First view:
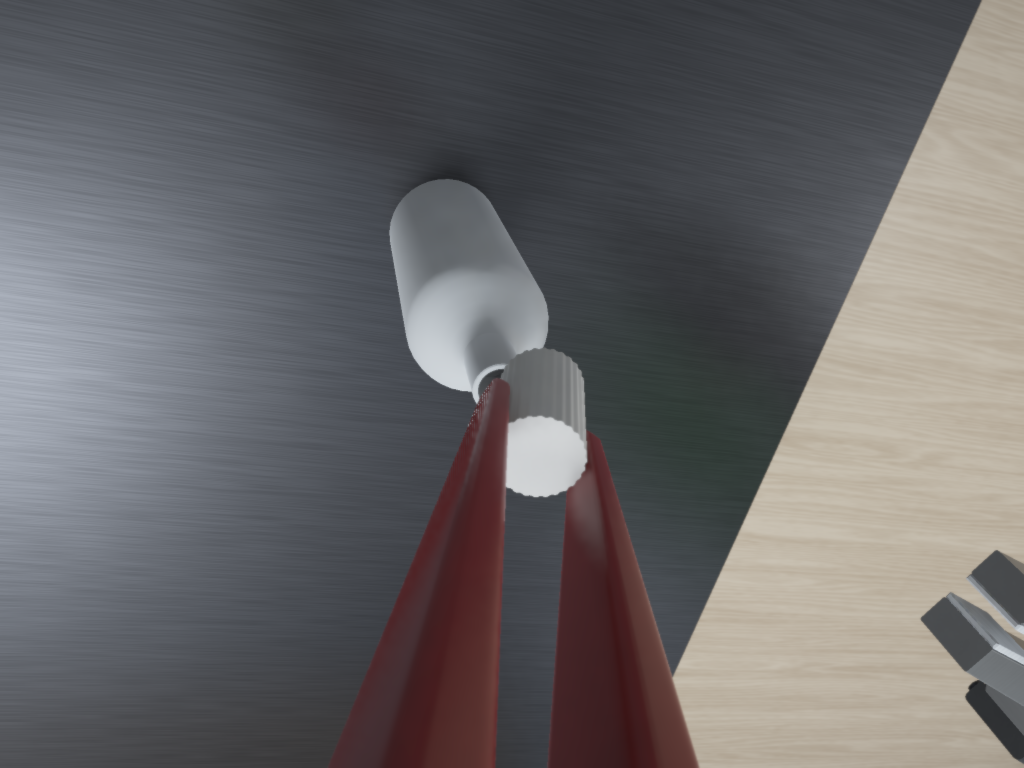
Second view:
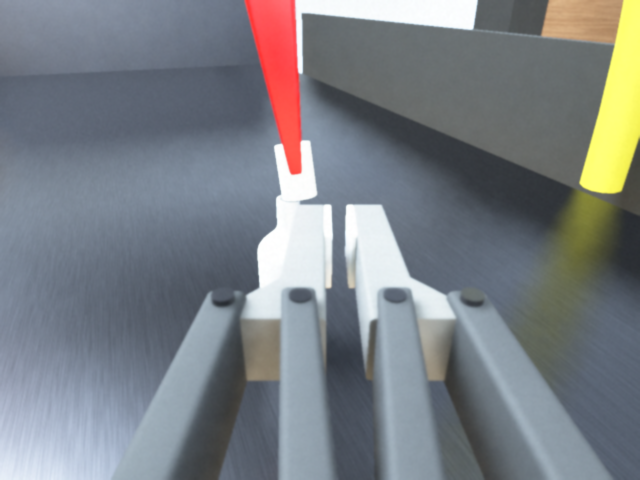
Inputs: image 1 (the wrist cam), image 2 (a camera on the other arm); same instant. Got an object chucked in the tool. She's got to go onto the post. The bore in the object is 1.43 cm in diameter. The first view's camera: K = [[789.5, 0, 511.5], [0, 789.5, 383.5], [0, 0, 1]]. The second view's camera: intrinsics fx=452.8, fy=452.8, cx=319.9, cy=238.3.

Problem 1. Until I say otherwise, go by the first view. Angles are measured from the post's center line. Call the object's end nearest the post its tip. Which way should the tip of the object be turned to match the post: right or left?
Left

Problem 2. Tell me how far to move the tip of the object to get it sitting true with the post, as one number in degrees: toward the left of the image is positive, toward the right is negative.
13°

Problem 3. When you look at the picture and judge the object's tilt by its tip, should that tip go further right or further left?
The tip should go further left.

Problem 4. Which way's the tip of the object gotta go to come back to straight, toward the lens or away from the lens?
Toward

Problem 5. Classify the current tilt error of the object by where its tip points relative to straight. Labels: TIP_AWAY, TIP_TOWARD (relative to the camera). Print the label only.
TIP_AWAY

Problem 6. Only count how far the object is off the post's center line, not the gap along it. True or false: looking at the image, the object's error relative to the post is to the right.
True

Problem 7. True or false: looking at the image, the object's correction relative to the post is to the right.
False

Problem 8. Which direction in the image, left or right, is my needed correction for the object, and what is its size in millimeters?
Left, 9 mm
